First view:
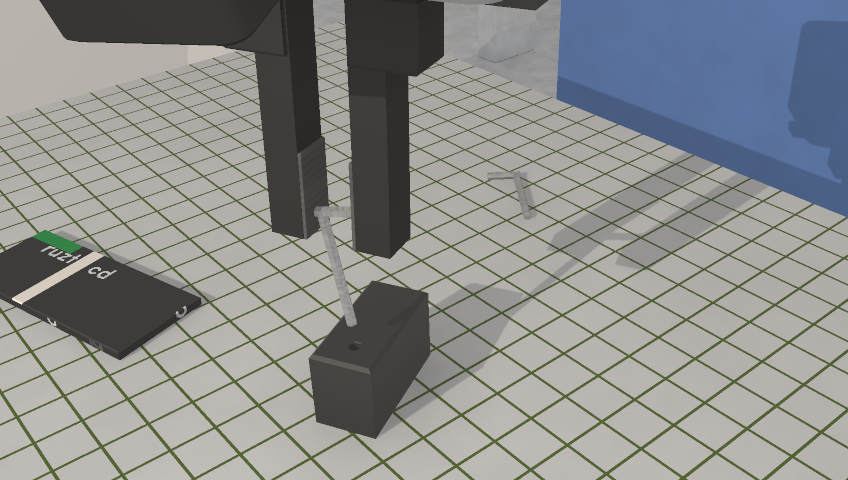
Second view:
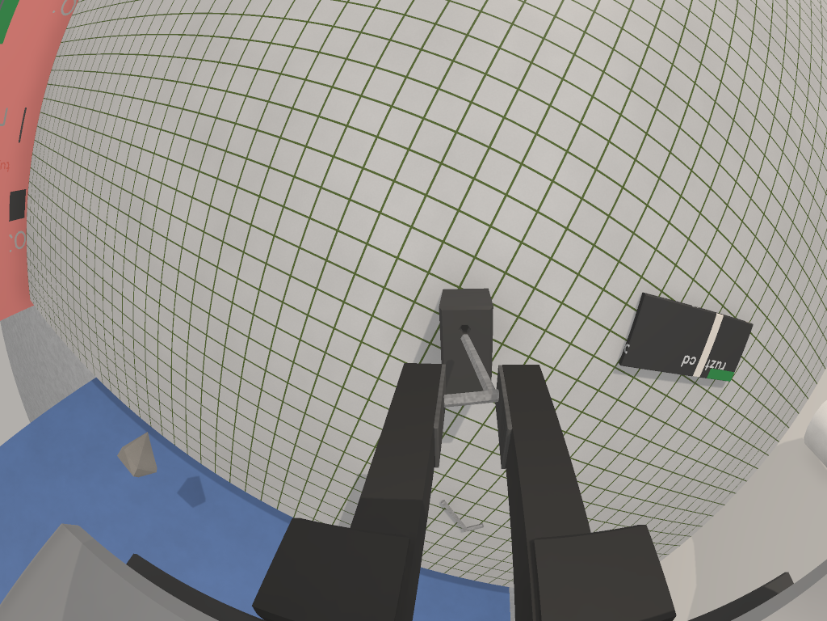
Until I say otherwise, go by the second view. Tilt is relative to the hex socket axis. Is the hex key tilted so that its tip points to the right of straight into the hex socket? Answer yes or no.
no

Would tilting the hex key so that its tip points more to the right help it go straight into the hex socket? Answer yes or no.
yes

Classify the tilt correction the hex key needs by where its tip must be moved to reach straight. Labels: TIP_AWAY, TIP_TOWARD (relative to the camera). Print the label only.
TIP_AWAY
